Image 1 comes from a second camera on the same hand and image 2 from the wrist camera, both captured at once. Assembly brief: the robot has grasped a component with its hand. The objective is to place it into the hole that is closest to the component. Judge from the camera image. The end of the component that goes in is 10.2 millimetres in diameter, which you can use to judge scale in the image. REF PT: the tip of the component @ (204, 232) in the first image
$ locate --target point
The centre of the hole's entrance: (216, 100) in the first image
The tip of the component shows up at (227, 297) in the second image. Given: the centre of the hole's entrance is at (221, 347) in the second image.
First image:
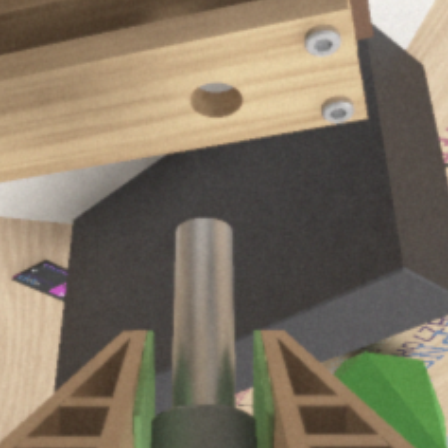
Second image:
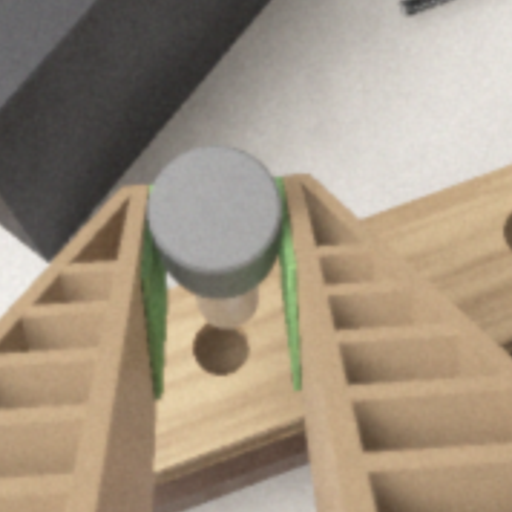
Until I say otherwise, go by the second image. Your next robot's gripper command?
Move the component 2 mm to the left and 3 mm toward the bottom of the picture. Then guide it straight in.
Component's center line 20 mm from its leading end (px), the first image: (204, 335)
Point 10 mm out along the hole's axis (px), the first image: (216, 140)
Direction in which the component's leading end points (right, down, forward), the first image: [-0.01, -0.84, 0.55]
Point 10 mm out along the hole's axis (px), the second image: (218, 337)
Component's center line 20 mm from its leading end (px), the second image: (223, 266)
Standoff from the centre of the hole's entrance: 29 mm
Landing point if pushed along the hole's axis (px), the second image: (232, 332)
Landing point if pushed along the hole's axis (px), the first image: (204, 108)

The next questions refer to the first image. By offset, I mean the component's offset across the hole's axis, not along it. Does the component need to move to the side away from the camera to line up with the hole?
No

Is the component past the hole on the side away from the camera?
Yes

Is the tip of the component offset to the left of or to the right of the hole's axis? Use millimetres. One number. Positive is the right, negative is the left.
-2

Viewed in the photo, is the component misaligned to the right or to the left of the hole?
Left
